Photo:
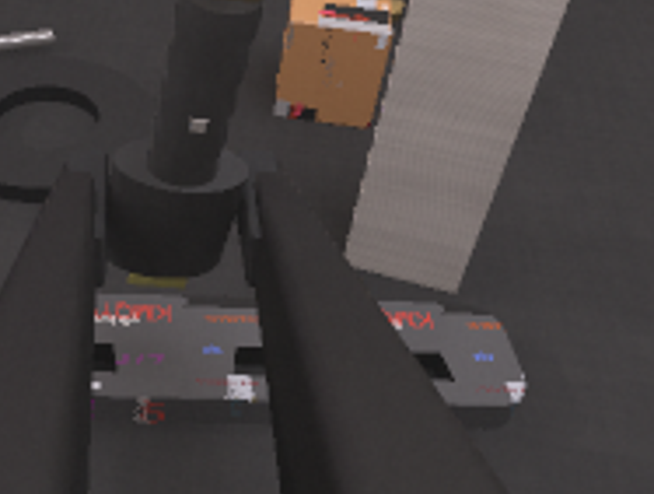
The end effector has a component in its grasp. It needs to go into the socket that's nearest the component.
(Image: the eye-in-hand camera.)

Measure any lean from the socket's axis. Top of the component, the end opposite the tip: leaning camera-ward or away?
Camera-ward
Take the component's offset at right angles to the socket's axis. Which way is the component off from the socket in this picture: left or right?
right
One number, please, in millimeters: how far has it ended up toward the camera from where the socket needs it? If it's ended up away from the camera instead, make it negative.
+1.9 mm
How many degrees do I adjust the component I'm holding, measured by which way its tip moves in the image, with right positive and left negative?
5°
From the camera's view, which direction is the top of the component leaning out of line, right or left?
Right
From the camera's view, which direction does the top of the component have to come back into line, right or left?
Left
